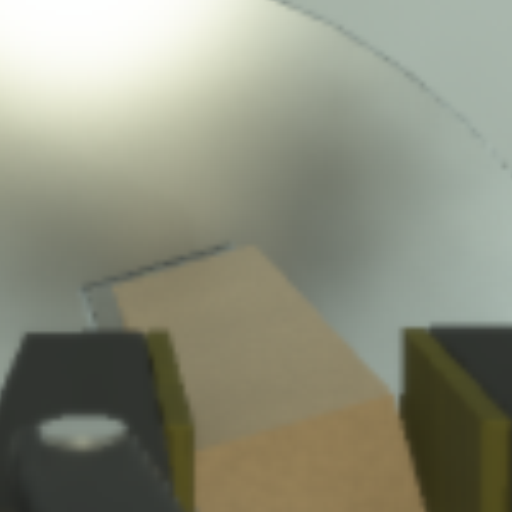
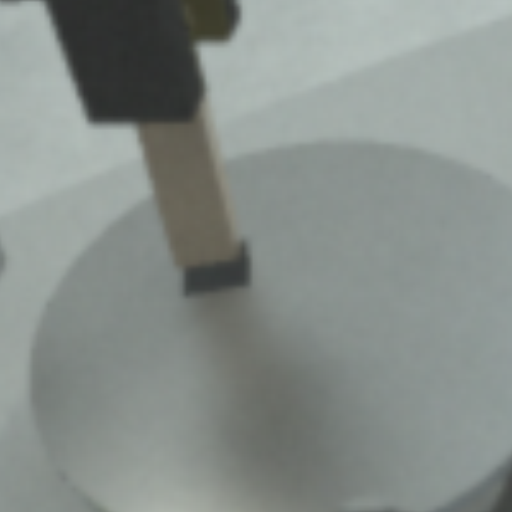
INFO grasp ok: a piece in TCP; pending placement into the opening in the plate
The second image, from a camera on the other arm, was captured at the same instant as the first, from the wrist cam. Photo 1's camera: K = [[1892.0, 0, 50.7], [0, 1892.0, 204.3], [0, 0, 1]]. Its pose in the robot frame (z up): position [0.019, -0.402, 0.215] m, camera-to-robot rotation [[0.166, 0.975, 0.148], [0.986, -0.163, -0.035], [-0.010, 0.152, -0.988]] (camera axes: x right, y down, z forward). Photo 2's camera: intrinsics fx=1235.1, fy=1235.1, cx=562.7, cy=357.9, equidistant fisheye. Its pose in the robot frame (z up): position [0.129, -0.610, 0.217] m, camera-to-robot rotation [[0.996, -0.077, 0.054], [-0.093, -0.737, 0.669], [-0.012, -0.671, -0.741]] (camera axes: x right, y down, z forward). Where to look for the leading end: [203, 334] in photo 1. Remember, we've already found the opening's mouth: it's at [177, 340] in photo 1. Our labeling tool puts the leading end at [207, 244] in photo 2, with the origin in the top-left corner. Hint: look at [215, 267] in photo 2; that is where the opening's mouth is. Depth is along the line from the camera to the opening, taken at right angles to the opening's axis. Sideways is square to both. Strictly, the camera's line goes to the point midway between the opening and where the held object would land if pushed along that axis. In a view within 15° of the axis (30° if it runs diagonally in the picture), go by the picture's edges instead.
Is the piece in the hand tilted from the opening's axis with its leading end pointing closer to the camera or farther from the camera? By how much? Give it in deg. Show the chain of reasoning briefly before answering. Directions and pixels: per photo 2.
Leading end at [207, 244]
30 mm back along its center line: [179, 139]
If it were straight, that would be at [179, 143]
The difference has a component of 4.0 px farther from the camera
At about 2.6 px/mm, that's 4.0 / 2.6 = 1.5 mm
Its rear end leans asin(1.5 / 30) = 3° that way, so its leading end points closer to the camera
=> Closer, 3°

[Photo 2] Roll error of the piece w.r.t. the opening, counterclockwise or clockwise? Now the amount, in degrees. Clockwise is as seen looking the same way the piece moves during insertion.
Clockwise, 1°

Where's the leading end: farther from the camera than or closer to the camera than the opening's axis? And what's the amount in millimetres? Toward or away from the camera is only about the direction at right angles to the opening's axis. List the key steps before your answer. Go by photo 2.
Photo 2: leading end at [207, 244], opening at [215, 267]
Photo 1: leading end at [203, 334], opening at [177, 340]
Let g be the gap along the axis, d the offset away from photo 2's camera, and s the offset to the right in photo 2
s ≈ -0.5 mm
In photo 2 it looks 5.8 mm out along the axis: 0.75 g + 0.66 d = 5.8
In photo 1 it looks 2.7 mm across the axis (right is positive): 0.98 d + 0.21 s = 2.7
Solving: g = 5.2 mm, d = 2.9 mm
=> Farther, 2.9 mm

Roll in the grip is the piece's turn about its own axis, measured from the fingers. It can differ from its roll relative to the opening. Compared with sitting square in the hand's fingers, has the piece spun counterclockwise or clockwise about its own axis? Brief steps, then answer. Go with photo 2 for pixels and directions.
Across its leading end, its midline runs from [176, 249] to [237, 238]
Square in the fingers, that would run from [178, 244] to [236, 244]
So it's rolled about 15° counterclockwise
=> Counterclockwise
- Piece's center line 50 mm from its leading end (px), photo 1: [283, 472]
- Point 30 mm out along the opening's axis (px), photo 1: [196, 416]
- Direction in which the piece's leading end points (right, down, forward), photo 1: [-0.04, -0.14, 0.99]
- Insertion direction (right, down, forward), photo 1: [0.01, -0.15, 0.99]
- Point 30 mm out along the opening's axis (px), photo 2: [188, 168]
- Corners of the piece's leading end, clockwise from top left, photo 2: [177, 230], [237, 219], [237, 258], [175, 269]
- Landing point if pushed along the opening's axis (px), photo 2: [211, 260]
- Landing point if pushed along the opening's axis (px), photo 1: [199, 323]

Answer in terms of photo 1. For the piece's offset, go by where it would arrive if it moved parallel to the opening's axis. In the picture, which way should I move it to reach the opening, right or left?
left

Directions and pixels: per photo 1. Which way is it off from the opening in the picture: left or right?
Right
